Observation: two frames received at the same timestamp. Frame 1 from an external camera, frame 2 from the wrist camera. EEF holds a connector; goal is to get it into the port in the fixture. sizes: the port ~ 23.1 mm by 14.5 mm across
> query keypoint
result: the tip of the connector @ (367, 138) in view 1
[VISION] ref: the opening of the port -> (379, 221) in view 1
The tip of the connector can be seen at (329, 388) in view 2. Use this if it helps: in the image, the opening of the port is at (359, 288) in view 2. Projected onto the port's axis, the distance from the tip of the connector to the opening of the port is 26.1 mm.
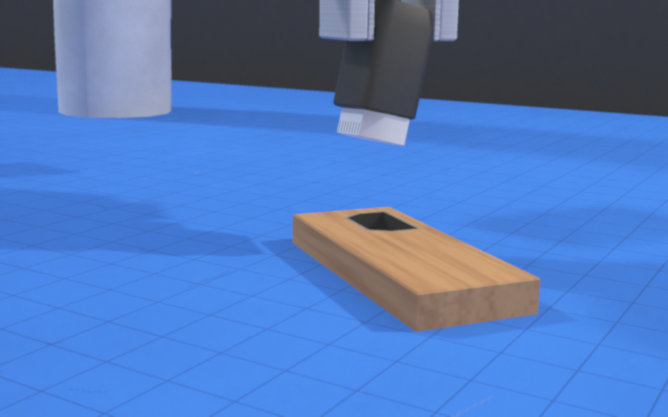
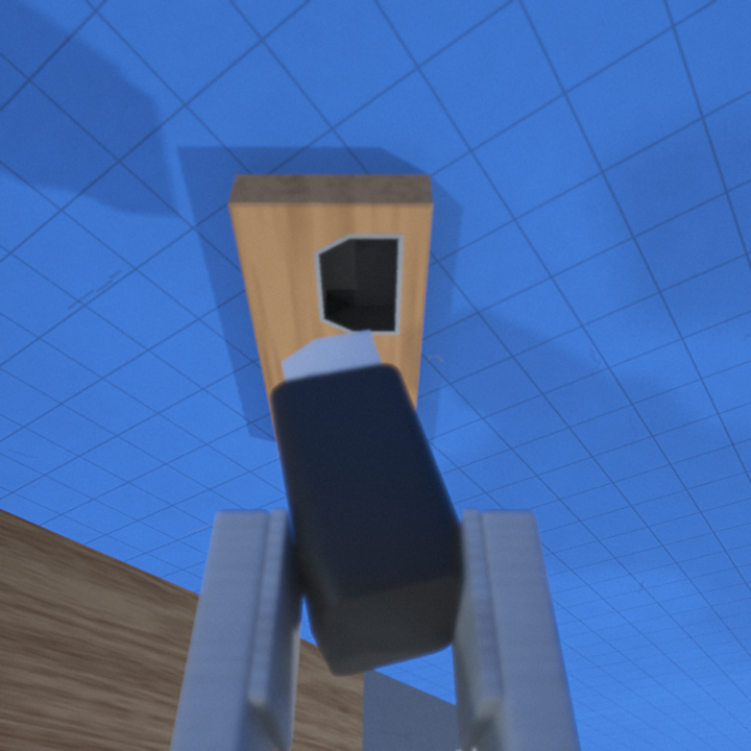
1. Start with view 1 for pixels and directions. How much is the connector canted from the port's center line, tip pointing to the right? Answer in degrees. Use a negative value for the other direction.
-10.5

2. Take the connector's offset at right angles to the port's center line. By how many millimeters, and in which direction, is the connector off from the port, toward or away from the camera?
1.1 mm toward the camera

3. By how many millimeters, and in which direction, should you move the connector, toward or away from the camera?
1.1 mm away from the camera

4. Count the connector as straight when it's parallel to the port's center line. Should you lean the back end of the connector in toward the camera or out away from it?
toward

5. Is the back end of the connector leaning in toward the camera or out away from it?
away

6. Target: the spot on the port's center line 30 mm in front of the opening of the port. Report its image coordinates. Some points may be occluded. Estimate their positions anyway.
(381, 126)

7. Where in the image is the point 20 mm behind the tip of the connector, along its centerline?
(381, 74)

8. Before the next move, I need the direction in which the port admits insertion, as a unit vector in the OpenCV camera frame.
[-0.02, 0.97, 0.23]

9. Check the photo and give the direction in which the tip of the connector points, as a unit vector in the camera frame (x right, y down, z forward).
[-0.21, 0.98, 0.06]

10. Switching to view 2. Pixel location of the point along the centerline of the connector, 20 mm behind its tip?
(355, 487)

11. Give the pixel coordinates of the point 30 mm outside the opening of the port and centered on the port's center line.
(355, 411)

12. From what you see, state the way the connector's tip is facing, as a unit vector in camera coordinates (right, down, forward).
[-0.24, -0.68, 0.70]

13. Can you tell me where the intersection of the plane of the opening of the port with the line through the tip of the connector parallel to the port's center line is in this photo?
(336, 284)

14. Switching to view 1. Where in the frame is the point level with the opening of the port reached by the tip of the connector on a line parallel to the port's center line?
(365, 222)

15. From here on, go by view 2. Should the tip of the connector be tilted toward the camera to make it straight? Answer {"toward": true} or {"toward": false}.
{"toward": true}

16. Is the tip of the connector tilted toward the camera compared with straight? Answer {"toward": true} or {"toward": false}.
{"toward": false}
